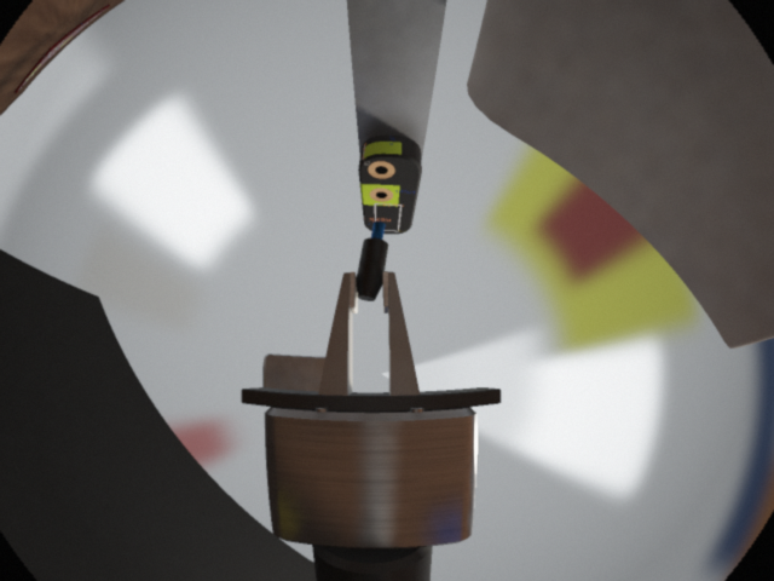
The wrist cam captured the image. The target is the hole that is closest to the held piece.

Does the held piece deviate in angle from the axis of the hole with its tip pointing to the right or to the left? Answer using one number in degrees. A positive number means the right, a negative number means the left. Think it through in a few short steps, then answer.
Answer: Tip at (379, 222)
30 mm back along its center line: (368, 283)
If it were straight, that would be at (375, 284)
The difference has a component of 6.6 px to the left
At about 2.36 px/mm, that's 6.6 / 2.36 = 2.8 mm
Its tail end leans asin(2.8 / 30) = 5° that way, so its tip points to the right
=> 5
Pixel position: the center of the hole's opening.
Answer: (381, 195)
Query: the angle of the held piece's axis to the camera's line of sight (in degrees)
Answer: 60°
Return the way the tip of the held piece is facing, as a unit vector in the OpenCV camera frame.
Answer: [0.15, -0.94, 0.29]
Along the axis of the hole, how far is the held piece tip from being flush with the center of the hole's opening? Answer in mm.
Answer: 17.4 mm
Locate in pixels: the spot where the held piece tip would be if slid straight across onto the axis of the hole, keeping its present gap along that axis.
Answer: (379, 224)
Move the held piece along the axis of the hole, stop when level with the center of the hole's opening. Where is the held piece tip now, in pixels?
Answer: (381, 192)
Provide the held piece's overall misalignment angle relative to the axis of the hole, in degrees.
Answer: 5°
